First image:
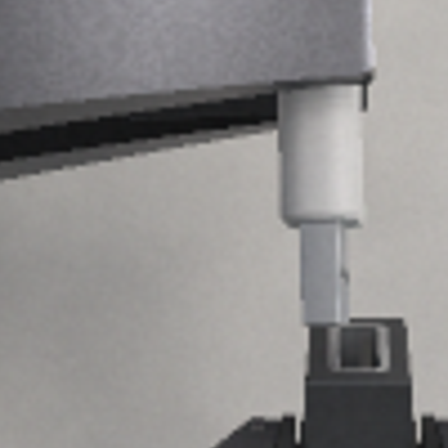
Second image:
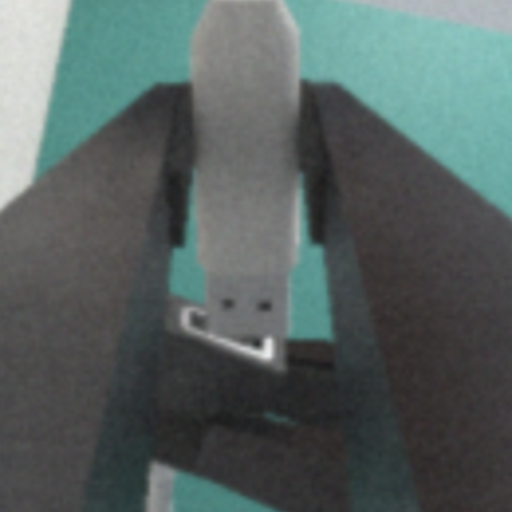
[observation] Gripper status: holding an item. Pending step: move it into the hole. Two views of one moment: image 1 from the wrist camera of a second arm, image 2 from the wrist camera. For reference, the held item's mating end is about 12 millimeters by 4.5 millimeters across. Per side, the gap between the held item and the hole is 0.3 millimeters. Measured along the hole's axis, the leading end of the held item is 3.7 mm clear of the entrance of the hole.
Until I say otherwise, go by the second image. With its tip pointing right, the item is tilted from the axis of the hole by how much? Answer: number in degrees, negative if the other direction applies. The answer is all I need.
+21.8
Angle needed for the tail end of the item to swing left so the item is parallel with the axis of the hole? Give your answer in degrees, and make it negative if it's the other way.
-21.8
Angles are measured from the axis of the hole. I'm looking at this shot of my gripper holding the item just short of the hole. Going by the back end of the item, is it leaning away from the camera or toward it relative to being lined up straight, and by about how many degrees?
Toward the camera, 6.7°
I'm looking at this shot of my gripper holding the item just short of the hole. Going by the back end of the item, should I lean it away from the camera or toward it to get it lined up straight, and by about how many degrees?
Away from the camera, 6.7°
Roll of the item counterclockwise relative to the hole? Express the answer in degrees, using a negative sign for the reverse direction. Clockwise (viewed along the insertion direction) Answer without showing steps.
-4.2
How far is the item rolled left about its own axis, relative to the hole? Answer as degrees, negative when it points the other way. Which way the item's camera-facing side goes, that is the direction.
+4.2
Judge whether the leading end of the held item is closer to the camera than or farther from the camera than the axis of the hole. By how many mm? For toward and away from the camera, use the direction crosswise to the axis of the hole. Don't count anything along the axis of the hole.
closer, 3.2 mm
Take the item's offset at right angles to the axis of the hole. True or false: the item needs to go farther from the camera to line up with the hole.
True
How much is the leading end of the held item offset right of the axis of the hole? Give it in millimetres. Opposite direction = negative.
+2.7
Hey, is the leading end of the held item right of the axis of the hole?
yes
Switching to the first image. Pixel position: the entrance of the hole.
(358, 347)
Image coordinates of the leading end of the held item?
(327, 325)
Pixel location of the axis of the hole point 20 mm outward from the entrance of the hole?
(358, 187)
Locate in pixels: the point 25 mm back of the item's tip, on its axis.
(320, 116)
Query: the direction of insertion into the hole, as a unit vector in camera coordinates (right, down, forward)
[0.00, 0.93, 0.36]
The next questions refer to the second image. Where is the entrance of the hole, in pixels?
(227, 332)
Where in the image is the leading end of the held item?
(248, 329)
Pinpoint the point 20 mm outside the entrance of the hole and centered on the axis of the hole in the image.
(278, 224)
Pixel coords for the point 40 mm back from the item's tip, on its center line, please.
(246, 75)
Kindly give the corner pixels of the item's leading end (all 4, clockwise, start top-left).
(210, 319), (289, 323), (287, 339), (206, 335)
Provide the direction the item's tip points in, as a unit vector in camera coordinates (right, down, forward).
[0.01, 0.97, 0.26]
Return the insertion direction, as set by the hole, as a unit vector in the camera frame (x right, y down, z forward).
[-0.38, 0.90, 0.22]
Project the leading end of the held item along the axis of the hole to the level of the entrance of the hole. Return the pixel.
(238, 349)
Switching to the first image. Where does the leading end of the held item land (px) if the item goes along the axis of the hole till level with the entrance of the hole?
(327, 354)
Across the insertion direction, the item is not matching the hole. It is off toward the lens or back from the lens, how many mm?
Toward the lens, 2.0 mm.
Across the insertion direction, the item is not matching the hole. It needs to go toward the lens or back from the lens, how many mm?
Back from the lens, 2.0 mm.
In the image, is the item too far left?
Yes
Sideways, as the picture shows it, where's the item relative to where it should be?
Too far left
